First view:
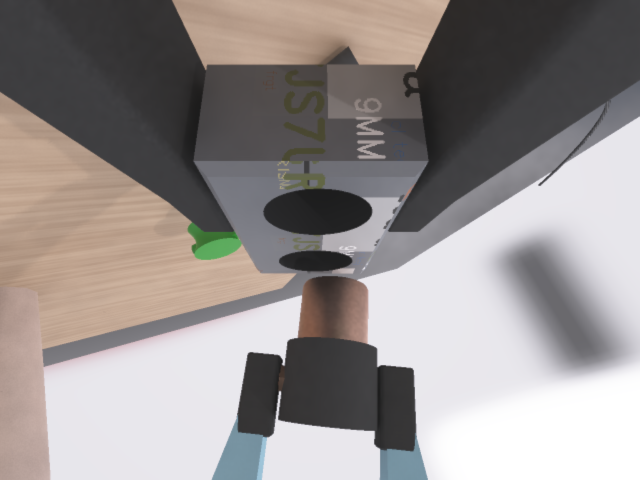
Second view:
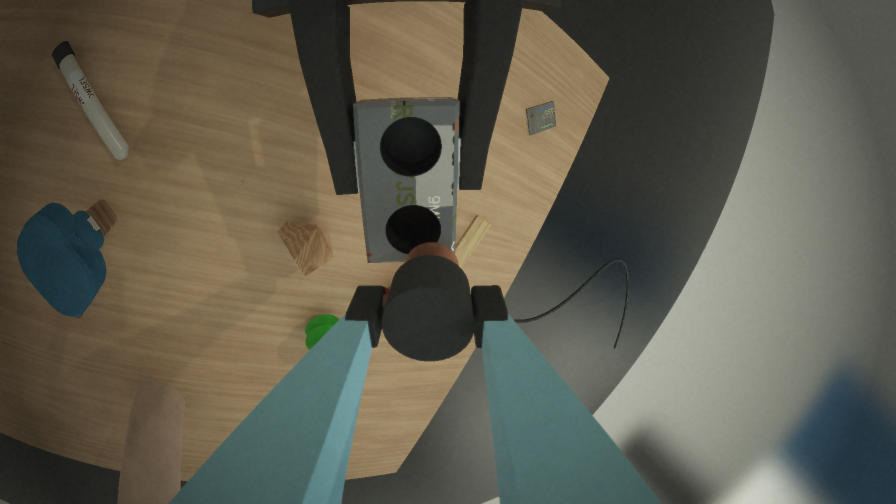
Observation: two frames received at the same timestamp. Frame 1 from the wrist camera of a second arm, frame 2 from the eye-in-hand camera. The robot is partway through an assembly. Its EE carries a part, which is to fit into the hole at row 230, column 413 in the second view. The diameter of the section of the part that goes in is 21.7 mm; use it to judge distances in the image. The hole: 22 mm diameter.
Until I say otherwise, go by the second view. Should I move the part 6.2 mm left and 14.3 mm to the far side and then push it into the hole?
Not yet. That move goes the wrong way. Swing the part's tail end 5 degrees right and 7 degrees to the far side, pivoting on its leading end. Move the part 6.2 mm left and 14.3 mm to the near side. Then slide it straight in.
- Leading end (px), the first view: [335, 287]
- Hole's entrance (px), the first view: [315, 262]
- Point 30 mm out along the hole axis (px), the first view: [316, 369]
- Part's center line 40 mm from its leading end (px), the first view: [327, 422]
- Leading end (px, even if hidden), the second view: [431, 266]
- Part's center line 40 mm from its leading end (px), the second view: [428, 326]
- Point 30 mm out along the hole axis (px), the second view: [414, 274]
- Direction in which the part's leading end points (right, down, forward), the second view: [0.00, -0.41, 0.91]
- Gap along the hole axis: 4.6 mm
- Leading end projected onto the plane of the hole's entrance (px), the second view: [431, 260]
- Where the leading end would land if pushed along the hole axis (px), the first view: [335, 273]
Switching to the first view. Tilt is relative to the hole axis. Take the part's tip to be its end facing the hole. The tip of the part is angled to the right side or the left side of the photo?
It is angled to the right side.
